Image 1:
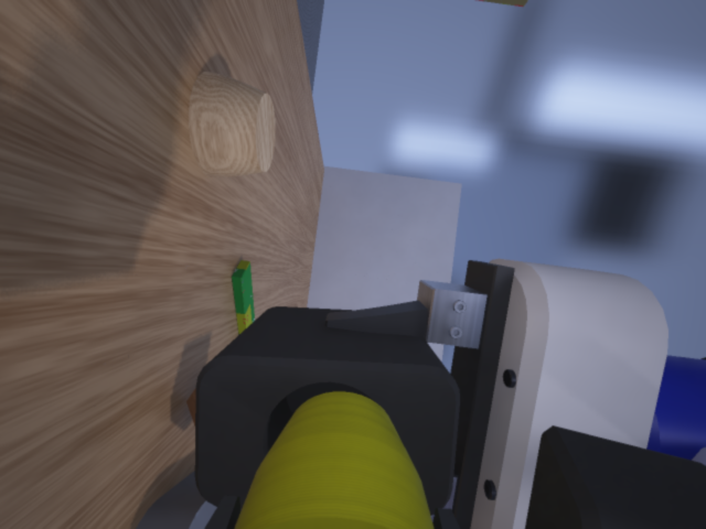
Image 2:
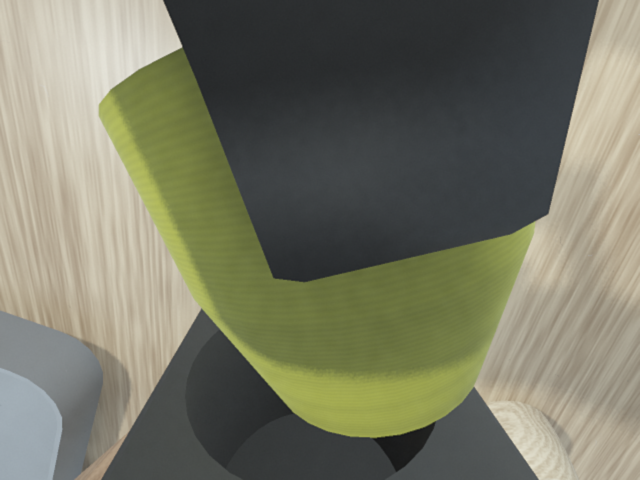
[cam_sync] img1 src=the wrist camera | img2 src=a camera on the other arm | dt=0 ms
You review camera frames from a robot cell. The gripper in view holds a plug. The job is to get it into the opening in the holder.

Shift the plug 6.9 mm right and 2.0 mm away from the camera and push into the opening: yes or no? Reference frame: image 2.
No. That move goes the wrong way. Swing the plug's rear end 14 degrees right, pivoting on its leading end. Shift the plug 6.9 mm left and 2.0 mm away from the camera. Then guide it straight in.

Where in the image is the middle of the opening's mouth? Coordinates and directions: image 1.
[327, 444]

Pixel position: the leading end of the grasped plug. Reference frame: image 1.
[341, 434]

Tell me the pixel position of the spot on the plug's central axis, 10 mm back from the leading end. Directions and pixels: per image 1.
[338, 475]

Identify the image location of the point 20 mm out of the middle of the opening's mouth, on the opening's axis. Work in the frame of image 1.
[320, 514]

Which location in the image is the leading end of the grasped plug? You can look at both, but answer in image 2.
[368, 340]

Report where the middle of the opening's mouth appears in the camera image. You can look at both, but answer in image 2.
[313, 360]

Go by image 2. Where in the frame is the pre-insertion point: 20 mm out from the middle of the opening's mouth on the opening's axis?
[316, 218]

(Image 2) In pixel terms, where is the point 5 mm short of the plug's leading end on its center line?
[361, 305]

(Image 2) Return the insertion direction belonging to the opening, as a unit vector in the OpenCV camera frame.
[-0.02, 0.94, 0.33]

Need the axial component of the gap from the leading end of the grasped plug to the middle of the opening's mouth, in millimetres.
5.6

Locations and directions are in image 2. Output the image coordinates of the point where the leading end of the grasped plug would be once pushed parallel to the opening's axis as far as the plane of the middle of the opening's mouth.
[365, 376]

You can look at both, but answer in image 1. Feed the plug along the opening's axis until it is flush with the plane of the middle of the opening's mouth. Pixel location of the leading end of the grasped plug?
[341, 420]

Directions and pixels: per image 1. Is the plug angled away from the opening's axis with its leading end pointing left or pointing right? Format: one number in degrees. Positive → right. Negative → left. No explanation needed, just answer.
0
